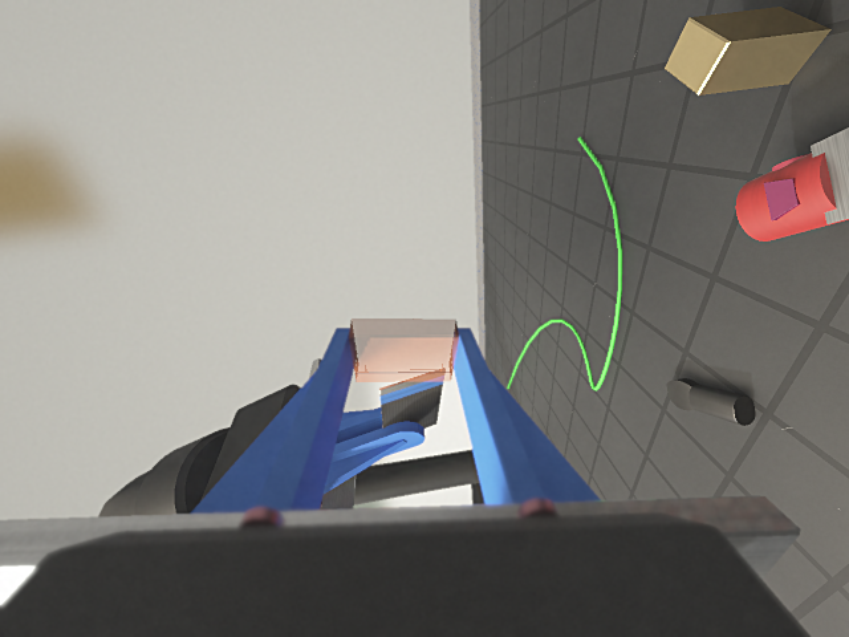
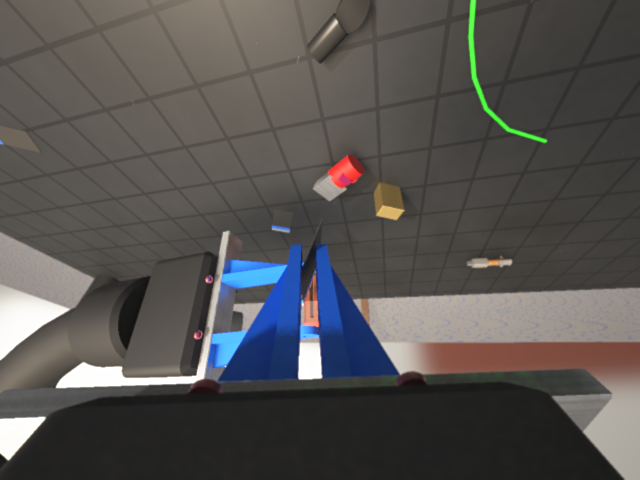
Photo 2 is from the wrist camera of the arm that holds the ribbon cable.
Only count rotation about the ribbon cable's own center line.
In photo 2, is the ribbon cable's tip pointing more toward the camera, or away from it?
Away

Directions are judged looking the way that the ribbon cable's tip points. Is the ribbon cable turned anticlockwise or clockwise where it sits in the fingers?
Clockwise

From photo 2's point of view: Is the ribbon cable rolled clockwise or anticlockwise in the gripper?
Clockwise

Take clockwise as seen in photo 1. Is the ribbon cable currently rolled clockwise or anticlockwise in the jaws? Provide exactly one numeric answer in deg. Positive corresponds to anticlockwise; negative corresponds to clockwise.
20.4

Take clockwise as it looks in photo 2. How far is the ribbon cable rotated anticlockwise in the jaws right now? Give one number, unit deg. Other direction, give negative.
-20.4
